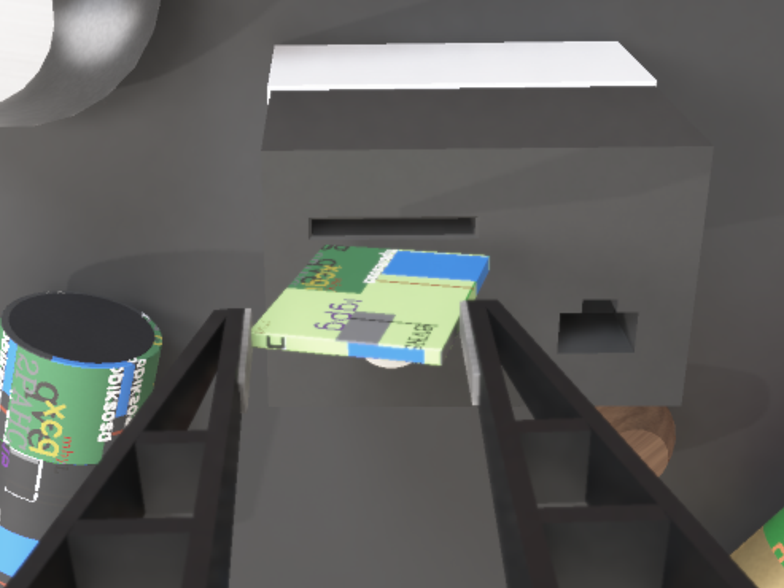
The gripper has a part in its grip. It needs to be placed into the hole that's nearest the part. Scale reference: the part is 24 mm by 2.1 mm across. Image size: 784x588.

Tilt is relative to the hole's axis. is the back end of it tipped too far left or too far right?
left

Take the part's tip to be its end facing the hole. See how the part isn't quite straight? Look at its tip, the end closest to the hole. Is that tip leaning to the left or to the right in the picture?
Right

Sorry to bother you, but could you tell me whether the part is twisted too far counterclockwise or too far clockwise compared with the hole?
Counterclockwise

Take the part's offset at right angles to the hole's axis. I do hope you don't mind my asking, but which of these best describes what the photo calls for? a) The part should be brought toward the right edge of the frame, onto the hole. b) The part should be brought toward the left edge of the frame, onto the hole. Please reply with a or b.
b

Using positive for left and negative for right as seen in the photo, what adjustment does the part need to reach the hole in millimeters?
+1.1 mm

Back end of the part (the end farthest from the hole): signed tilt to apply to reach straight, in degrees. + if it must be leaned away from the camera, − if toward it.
4°

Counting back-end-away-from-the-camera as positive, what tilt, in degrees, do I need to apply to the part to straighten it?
4 degrees

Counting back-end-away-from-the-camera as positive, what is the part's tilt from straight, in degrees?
-4 degrees
